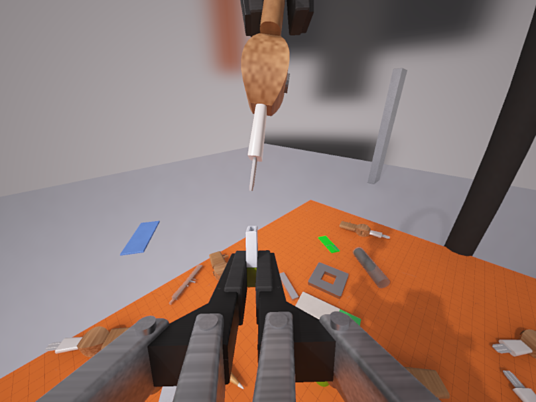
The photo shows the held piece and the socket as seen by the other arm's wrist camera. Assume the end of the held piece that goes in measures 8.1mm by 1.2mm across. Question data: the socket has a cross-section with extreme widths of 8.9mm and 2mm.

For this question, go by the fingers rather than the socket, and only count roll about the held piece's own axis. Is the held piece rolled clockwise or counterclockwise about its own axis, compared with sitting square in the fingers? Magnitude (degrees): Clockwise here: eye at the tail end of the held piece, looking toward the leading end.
Clockwise, 4.4°

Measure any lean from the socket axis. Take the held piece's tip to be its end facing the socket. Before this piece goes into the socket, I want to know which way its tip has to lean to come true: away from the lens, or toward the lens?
Away from the lens

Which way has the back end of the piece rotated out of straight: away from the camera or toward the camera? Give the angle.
Away from the camera, 2.5°

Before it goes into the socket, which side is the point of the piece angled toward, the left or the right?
It's angled toward the left.

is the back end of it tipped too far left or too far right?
right

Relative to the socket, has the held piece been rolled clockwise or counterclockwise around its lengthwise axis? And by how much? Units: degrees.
Clockwise, 1.7°
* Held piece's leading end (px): [251, 190]
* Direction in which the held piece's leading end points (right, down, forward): [-0.13, 0.99, 0.04]
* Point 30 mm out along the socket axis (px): [250, 157]

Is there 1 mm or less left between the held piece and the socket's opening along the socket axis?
No
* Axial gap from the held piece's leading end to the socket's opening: 16.2 mm
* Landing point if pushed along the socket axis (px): [252, 227]
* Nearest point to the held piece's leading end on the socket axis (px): [251, 191]
